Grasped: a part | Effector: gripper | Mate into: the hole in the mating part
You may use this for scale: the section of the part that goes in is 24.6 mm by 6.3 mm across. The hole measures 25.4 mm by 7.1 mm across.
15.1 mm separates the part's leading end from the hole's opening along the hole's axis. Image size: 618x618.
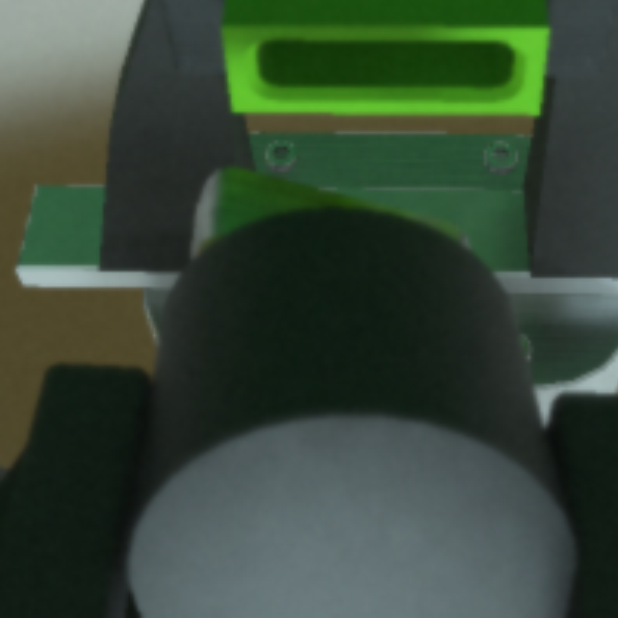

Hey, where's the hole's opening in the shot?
(384, 71)
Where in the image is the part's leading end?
(333, 221)
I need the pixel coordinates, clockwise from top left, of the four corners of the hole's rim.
(253, 46), (517, 48), (512, 96), (258, 94)
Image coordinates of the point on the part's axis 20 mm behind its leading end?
(343, 385)
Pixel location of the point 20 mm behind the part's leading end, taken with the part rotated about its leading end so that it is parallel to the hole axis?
(322, 441)
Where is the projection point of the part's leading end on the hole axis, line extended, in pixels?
(383, 201)
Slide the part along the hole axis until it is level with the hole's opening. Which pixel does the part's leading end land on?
(339, 91)
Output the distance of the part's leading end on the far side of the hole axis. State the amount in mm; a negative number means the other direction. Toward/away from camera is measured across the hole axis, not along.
3
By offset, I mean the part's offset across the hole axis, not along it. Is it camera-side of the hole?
No.
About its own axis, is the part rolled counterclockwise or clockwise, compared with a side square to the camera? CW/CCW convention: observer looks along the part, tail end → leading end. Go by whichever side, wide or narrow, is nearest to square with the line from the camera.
Clockwise
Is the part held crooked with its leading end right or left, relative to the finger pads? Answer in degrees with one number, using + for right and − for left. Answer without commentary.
-4
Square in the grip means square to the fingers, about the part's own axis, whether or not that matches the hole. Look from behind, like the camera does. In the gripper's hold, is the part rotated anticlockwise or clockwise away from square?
It's rotated clockwise by 15 degrees.
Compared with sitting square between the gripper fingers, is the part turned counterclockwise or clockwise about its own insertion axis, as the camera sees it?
Clockwise
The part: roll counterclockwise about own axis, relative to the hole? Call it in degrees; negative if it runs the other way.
-21
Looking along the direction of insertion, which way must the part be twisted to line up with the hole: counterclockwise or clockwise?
counterclockwise
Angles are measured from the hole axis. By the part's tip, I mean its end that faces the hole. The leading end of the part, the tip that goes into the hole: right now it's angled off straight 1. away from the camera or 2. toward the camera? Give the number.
1
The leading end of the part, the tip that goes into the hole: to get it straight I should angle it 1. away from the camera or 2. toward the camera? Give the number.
2
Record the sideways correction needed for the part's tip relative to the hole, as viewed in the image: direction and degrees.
Right, 4°
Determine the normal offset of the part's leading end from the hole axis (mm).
6
